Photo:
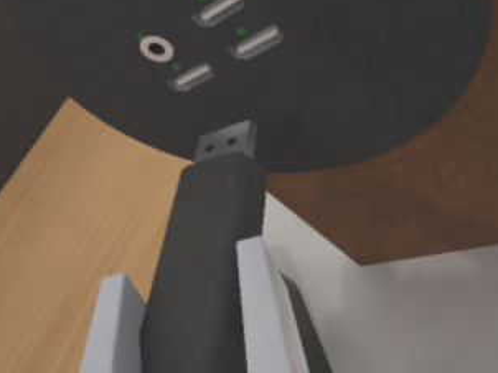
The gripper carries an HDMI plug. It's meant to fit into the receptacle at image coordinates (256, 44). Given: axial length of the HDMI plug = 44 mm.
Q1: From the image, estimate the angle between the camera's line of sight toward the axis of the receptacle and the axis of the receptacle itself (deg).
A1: 45

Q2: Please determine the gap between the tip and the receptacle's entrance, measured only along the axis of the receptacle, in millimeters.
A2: 15.9

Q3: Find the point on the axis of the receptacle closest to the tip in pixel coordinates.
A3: (247, 100)

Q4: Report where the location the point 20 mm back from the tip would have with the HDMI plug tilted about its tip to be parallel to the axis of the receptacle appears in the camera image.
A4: (212, 226)

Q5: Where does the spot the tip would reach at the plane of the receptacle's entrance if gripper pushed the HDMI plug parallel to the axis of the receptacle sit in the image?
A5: (241, 77)

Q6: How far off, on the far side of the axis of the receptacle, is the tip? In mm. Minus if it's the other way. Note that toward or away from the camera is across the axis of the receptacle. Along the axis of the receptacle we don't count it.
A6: 12.0

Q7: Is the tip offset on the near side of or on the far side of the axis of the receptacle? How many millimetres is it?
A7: 12.0 mm to the far side

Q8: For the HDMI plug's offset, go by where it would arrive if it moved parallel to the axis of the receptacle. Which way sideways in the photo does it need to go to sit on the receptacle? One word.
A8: right

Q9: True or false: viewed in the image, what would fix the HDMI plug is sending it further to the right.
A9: True

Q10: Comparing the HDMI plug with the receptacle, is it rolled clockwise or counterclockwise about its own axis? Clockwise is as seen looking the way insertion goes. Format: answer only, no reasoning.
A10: Clockwise

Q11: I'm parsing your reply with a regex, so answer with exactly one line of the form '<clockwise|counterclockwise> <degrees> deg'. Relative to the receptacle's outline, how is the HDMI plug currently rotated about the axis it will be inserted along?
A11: clockwise 3 deg

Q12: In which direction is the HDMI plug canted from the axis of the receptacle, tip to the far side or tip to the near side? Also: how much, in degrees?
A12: 1° to the near side
